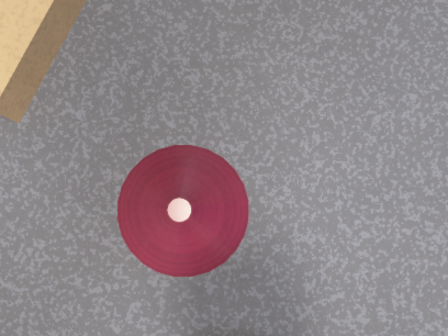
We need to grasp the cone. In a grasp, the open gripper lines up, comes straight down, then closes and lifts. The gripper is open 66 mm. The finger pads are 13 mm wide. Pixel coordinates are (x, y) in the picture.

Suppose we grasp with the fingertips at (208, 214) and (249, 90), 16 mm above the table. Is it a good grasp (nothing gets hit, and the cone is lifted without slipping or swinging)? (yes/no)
no
